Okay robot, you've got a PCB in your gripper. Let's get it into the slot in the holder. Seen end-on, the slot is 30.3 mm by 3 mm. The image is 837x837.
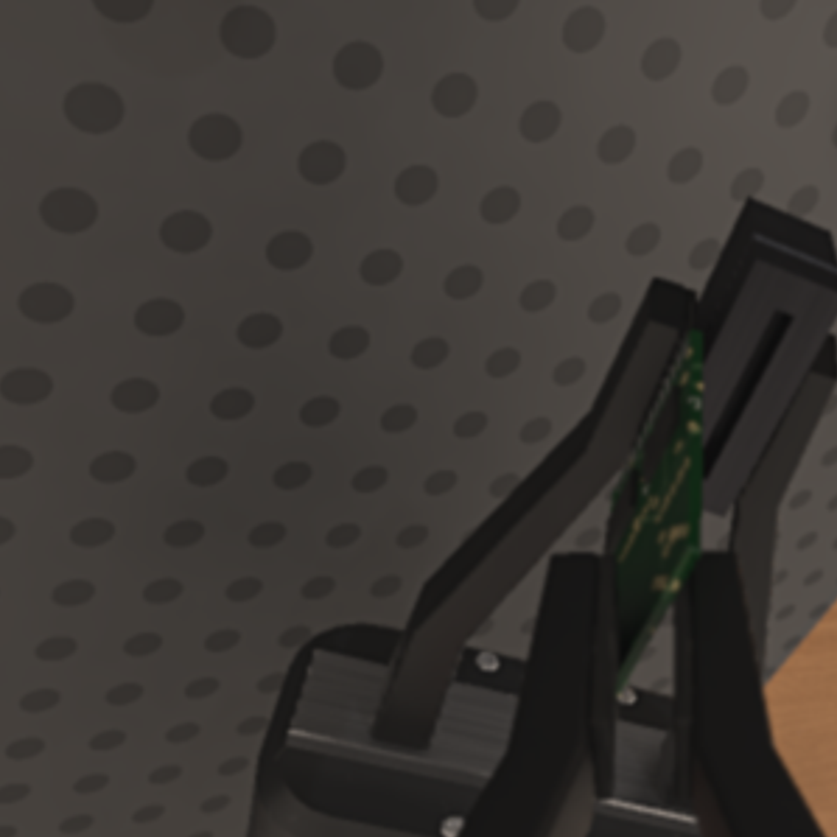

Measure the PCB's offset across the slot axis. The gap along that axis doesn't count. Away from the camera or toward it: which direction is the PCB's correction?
Away from the camera.
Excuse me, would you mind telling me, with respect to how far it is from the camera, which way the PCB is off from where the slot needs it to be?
Too near the camera
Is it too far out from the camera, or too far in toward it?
Too far in toward the camera, 5 mm.
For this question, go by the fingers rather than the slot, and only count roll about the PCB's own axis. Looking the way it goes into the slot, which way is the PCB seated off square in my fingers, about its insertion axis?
Clockwise
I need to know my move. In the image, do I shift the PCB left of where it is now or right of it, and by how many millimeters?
Right of it, 12 mm
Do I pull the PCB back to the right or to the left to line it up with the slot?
right
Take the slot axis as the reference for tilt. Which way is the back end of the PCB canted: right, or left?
It's canted left.
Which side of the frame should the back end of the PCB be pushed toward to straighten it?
Right
